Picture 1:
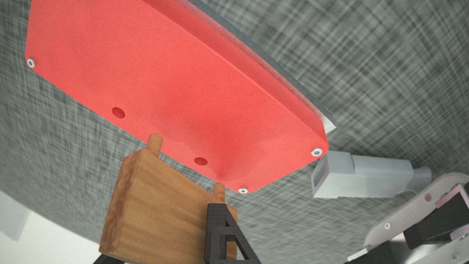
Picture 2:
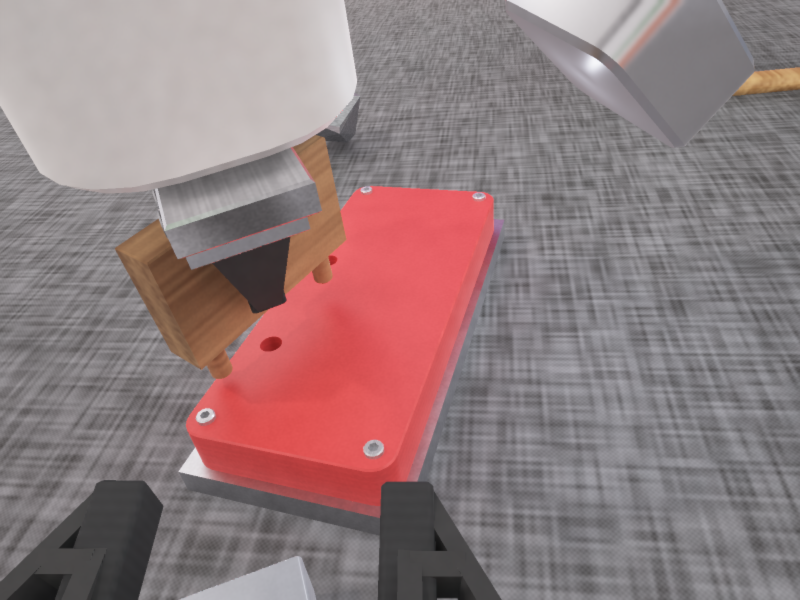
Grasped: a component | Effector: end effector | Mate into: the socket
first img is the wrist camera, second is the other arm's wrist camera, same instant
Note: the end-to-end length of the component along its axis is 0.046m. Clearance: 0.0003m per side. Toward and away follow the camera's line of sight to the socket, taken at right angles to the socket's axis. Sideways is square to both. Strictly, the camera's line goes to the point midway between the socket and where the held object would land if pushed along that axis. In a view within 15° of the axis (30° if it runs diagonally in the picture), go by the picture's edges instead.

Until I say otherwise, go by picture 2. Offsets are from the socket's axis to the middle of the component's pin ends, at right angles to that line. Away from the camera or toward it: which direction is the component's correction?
Away from the camera.
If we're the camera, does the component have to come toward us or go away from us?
away from us
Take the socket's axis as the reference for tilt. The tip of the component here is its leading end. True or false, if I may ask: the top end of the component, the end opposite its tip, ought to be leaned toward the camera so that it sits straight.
False
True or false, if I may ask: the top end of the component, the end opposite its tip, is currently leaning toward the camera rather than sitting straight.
True
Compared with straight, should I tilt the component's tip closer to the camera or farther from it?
Closer to the camera.
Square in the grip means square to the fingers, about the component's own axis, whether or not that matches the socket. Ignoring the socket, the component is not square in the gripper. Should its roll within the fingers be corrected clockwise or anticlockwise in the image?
Clockwise
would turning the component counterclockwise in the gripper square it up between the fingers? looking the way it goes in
no
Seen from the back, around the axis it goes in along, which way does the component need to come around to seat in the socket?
Counterclockwise
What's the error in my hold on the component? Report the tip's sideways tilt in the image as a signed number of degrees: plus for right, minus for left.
2°
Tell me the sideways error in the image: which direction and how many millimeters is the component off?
Left, 9.0 mm
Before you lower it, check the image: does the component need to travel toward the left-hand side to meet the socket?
No
